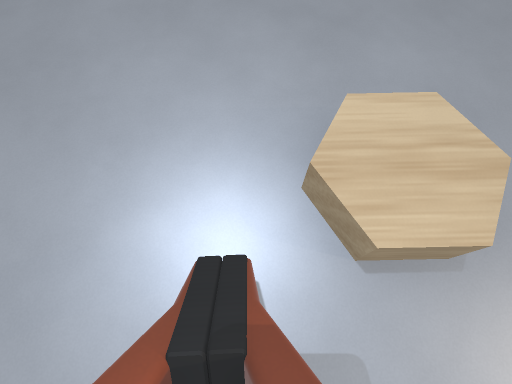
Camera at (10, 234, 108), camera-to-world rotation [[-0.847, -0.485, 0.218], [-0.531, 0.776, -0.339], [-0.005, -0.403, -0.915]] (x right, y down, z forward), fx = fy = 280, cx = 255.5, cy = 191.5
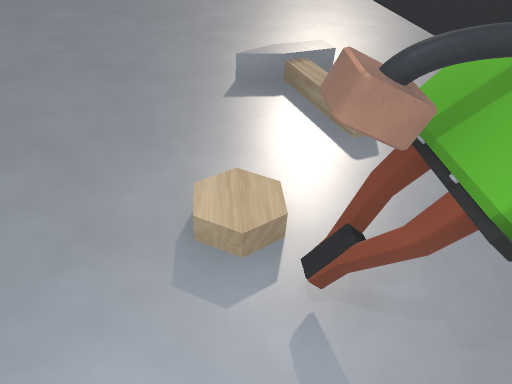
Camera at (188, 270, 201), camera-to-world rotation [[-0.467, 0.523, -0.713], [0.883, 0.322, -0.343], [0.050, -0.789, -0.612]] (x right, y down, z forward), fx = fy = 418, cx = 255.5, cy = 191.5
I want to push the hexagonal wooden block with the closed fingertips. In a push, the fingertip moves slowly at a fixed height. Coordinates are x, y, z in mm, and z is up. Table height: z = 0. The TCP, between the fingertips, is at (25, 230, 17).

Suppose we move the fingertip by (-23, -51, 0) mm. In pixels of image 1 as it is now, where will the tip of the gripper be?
(358, 187)

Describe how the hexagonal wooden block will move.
It slides along with almost no turn.
